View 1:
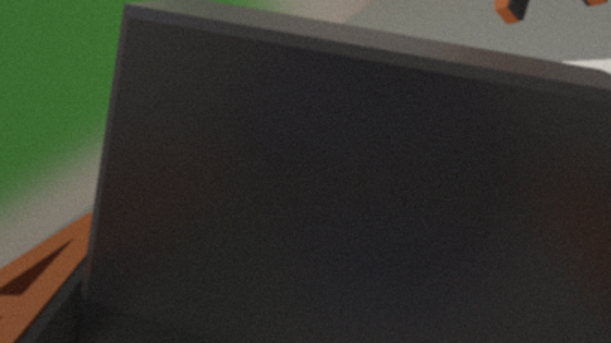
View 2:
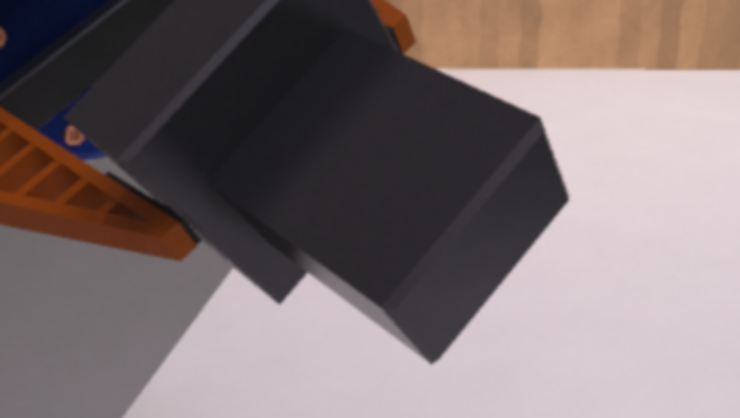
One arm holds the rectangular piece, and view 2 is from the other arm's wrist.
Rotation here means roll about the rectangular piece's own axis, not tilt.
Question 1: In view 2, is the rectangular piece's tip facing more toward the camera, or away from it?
toward
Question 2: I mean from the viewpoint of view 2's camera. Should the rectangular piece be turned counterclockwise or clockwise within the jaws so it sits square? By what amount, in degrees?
9.7° clockwise
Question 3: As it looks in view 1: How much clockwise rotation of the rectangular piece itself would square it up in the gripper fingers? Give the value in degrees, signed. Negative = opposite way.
-9.7
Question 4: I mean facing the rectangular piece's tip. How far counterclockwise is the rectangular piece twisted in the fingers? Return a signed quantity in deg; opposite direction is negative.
9.7
